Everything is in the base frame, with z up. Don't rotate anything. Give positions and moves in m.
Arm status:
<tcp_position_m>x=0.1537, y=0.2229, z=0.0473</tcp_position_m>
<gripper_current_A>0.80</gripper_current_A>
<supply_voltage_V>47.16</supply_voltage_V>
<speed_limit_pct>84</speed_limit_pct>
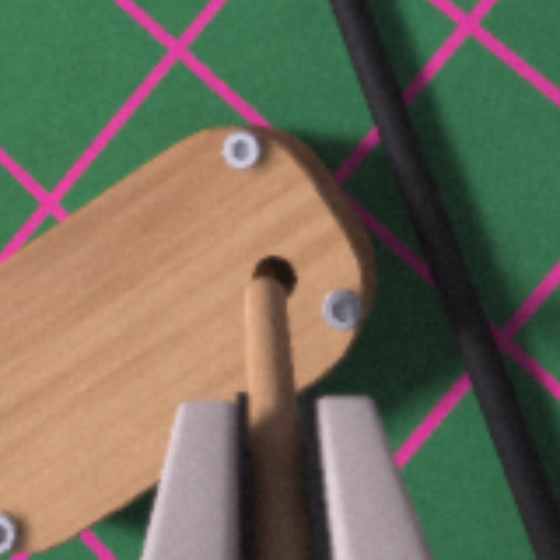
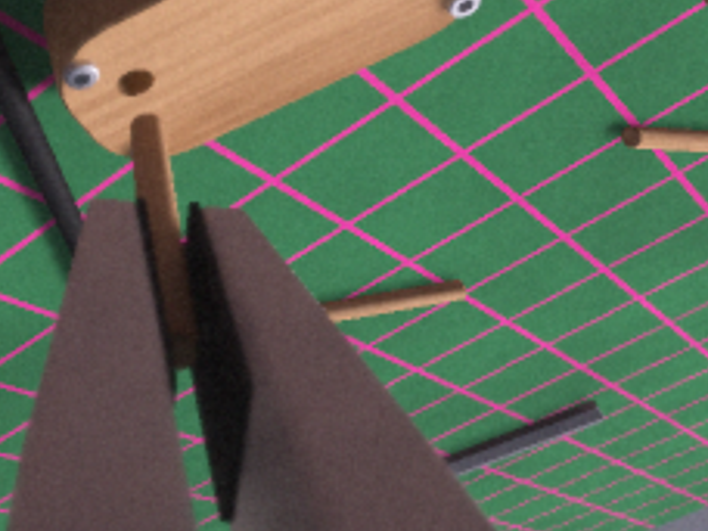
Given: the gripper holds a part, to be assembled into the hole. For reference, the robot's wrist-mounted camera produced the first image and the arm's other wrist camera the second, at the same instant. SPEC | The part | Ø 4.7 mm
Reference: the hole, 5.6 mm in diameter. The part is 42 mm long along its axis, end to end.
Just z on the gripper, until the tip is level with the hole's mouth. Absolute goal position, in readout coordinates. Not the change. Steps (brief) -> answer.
Now at x=0.1537, y=0.2229, z=0.0473
Move by x=0.0000, y=0.0000, z=-0.0084
x: 0.1537 + 0.0000 = 0.1537
y: 0.2229 + 0.0000 = 0.2229
z: 0.0473 - 0.0084 = 0.0389
=> x=0.1537, y=0.2229, z=0.0389
